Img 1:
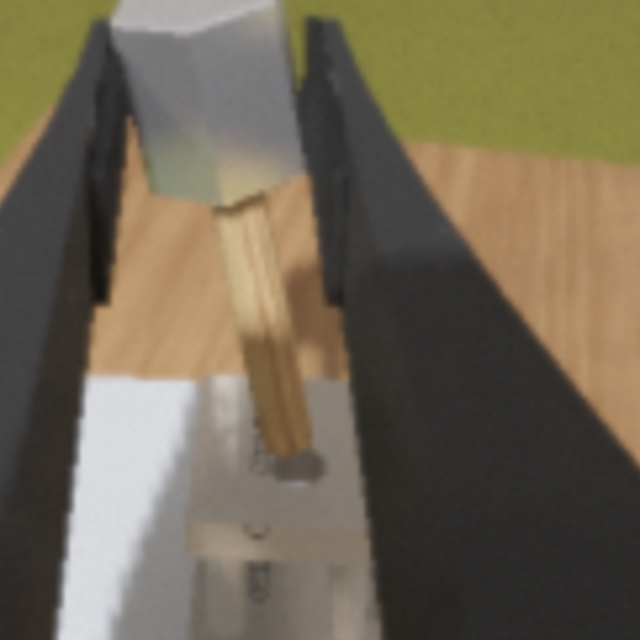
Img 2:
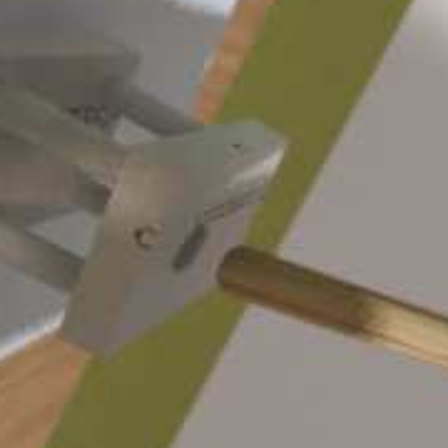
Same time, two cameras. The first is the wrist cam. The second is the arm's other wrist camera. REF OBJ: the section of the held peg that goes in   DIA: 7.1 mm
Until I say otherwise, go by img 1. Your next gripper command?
Tilt the held peg's back end 11 deg right, pivoting on its tip. Shift the held peg 1.5 mm right and 2.6 mm away from the camera. Then slide it straight in.
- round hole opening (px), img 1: (298, 465)
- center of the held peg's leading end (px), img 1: (288, 443)
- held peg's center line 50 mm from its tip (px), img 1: (220, 116)
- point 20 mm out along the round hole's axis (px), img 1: (302, 344)
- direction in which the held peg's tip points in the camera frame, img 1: [0.19, 0.90, 0.41]
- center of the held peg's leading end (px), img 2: (227, 267)
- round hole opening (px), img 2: (191, 249)
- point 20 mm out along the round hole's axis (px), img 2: (327, 319)
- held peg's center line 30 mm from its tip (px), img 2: (440, 340)
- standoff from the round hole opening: 5.7 mm
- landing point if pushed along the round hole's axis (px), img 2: (185, 245)
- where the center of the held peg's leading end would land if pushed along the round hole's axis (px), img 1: (287, 477)

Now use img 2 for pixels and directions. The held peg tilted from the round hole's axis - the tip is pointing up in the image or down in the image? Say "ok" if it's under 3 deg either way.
down

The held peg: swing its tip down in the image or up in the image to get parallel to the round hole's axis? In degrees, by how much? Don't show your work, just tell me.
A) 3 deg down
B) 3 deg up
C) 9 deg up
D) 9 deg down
C
